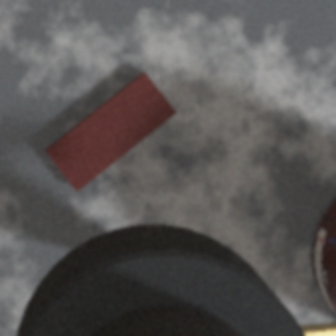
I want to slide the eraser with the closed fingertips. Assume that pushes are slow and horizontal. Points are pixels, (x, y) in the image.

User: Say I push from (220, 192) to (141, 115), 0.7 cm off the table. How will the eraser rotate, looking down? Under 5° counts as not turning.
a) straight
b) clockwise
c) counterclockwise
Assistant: c
